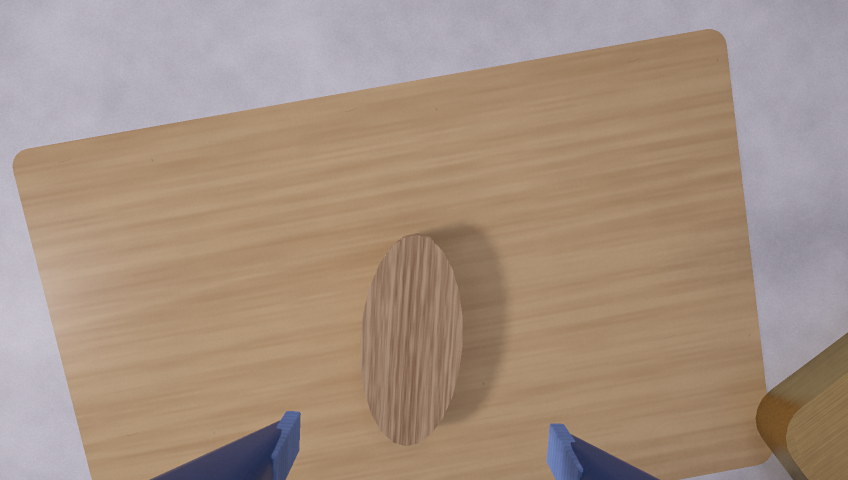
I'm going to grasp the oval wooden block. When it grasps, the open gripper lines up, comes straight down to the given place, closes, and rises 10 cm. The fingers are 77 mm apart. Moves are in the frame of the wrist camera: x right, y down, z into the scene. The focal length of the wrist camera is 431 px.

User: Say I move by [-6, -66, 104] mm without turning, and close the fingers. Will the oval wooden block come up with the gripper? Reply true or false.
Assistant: false
